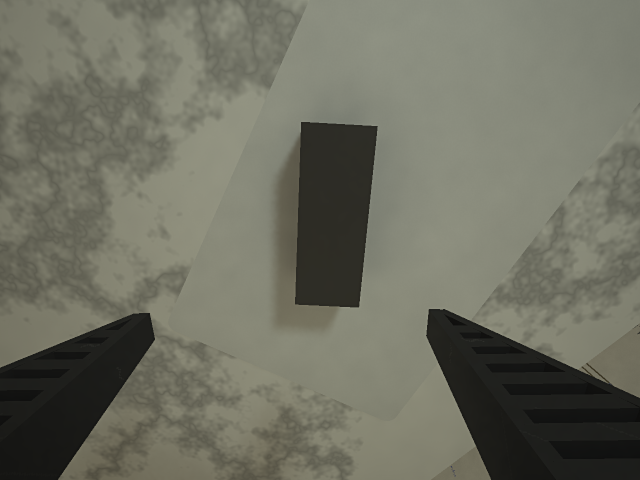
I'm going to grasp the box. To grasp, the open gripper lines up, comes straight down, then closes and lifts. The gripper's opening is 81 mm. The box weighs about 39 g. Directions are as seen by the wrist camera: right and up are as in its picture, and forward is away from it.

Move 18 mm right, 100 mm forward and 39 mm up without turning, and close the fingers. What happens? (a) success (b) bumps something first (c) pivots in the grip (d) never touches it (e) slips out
a

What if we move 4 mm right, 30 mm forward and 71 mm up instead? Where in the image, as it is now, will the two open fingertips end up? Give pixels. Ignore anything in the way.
(203, 124) and (412, 120)

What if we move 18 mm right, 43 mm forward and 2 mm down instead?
(246, 304) and (437, 301)

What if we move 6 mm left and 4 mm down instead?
(132, 339) and (407, 335)

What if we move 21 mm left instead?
(82, 326) and (357, 322)
